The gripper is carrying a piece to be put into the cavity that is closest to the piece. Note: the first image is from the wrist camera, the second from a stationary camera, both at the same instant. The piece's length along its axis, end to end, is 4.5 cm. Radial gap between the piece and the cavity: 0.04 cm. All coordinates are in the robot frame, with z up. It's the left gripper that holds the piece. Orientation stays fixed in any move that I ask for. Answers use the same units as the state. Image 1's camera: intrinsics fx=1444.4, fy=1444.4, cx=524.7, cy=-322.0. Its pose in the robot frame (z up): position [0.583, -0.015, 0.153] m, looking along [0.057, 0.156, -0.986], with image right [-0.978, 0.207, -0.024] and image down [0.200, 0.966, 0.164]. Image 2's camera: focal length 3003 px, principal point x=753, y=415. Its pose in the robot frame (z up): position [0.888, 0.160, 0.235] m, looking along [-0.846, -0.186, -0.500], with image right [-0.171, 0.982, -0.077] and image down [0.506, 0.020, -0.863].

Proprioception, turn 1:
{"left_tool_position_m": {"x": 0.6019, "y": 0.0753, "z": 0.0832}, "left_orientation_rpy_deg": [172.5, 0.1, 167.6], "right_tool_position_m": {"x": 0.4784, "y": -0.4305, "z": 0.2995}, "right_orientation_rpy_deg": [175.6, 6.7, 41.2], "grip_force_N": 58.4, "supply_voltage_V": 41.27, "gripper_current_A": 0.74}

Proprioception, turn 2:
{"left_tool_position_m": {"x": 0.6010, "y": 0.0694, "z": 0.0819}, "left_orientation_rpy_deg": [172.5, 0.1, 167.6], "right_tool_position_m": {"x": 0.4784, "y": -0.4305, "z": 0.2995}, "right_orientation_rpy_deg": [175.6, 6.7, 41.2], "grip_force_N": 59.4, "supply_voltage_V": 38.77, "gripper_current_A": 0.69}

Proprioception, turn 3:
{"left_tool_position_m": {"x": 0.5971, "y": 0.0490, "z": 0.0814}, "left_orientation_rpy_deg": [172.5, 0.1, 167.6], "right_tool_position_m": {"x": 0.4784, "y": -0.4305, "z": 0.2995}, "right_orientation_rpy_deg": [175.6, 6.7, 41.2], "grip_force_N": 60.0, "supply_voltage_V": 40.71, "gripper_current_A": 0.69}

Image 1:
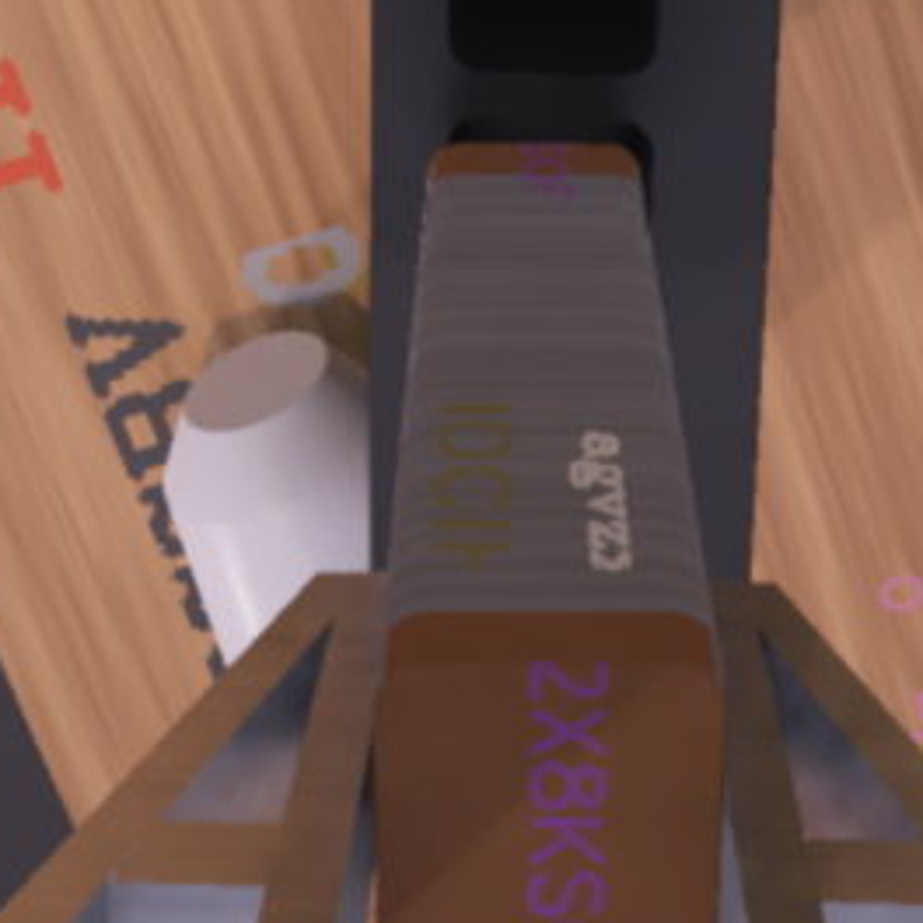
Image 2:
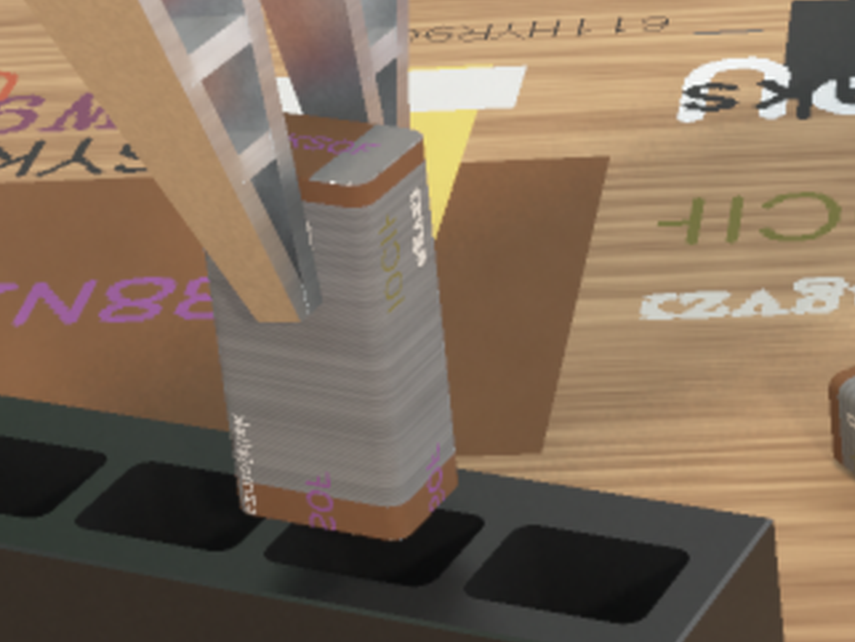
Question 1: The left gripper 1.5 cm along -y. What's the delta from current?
{"x": 0.0000, "y": -0.0150, "z": 0.0000}
